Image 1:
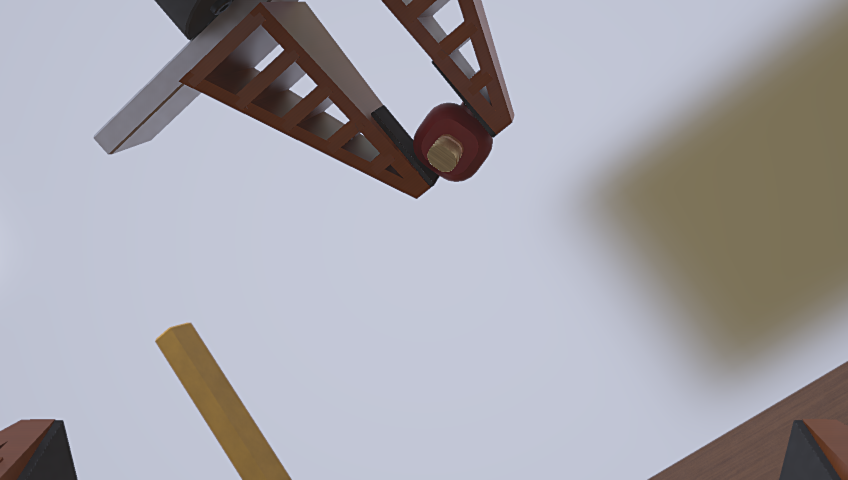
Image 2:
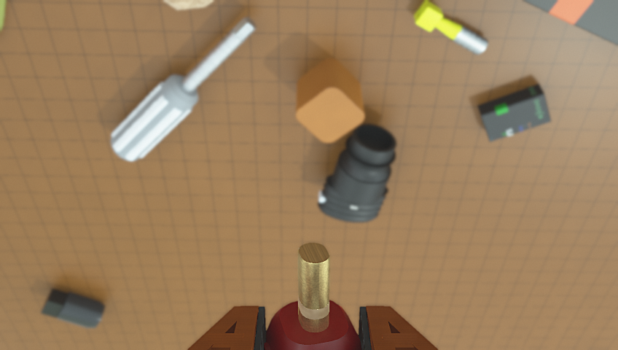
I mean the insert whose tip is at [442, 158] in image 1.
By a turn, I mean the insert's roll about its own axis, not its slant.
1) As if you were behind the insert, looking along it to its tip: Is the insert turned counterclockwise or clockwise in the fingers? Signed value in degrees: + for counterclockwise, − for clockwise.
-15
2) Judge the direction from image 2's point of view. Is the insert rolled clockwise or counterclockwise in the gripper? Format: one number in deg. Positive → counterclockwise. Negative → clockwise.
15
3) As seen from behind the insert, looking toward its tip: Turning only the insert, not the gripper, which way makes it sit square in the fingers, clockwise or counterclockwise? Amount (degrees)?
Counterclockwise, 15°
